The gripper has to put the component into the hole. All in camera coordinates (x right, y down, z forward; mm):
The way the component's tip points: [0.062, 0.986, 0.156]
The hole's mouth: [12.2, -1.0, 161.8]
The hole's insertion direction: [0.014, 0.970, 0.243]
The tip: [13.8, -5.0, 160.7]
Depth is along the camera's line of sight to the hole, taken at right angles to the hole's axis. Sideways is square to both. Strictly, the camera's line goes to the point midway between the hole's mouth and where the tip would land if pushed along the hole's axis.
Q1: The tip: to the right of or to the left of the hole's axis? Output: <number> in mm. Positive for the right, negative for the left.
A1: 2

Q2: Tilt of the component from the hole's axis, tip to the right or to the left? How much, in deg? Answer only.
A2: 3 deg right

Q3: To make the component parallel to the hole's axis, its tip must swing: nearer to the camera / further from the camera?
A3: further
